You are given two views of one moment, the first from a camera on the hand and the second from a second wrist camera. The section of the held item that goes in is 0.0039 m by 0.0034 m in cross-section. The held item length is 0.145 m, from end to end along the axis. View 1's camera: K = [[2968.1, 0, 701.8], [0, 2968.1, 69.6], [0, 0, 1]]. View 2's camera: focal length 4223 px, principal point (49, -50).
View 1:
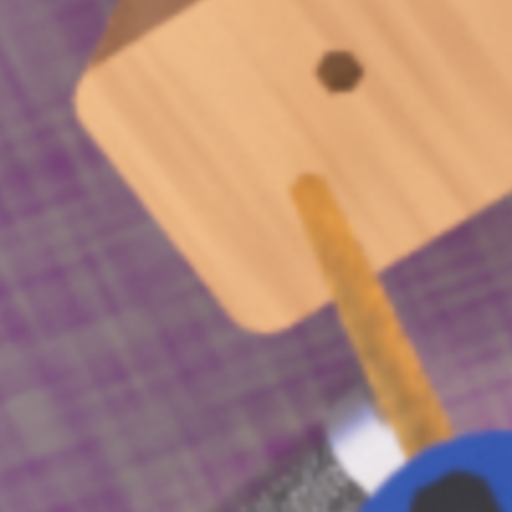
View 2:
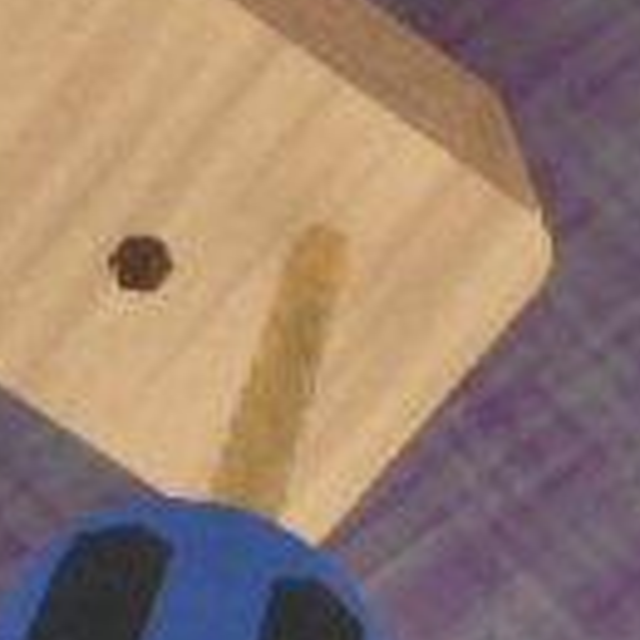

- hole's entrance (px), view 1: (339, 72)
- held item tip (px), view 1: (309, 191)
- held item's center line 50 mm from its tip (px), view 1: (397, 378)
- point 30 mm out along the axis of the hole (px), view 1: (308, 201)
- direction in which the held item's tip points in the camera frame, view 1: [-0.26, -0.24, 0.94]
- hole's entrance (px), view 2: (141, 264)
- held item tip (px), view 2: (321, 251)
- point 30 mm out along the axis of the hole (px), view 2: (168, 476)
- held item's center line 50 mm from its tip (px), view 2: (253, 472)
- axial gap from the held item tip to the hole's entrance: 0.5 mm
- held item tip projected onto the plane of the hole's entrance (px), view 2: (320, 248)
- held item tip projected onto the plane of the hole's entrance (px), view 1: (309, 189)

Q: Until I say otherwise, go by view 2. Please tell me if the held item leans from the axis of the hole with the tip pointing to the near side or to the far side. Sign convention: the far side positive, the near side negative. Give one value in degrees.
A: 12

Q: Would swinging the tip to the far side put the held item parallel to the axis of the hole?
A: no

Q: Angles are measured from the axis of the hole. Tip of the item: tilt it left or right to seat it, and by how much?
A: Left by 8°

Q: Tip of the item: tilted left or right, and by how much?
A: Right by 8°

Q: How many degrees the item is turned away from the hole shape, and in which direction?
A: 16° clockwise

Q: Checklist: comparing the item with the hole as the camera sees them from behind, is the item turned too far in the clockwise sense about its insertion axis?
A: Yes
